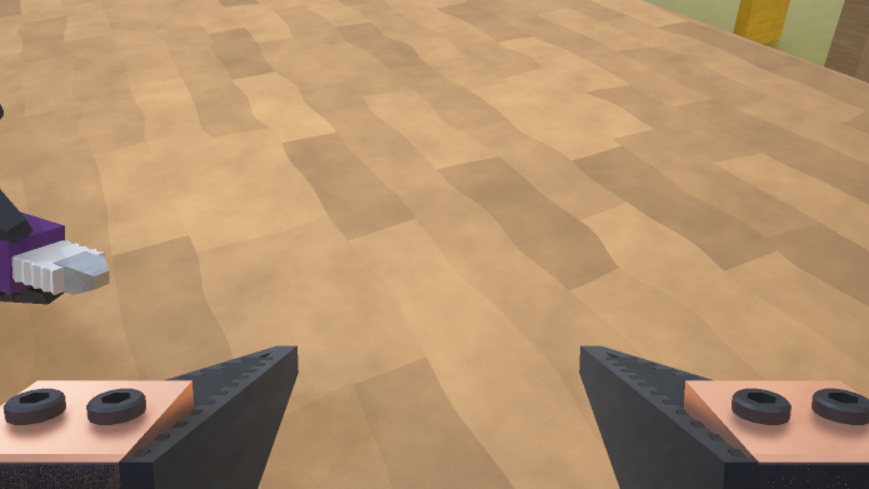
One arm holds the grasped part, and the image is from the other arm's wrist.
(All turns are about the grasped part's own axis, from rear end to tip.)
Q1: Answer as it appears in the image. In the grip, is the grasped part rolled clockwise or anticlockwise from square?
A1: Clockwise
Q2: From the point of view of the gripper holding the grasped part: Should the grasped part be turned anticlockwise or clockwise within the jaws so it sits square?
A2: Clockwise
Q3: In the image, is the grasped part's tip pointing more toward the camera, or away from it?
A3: Toward
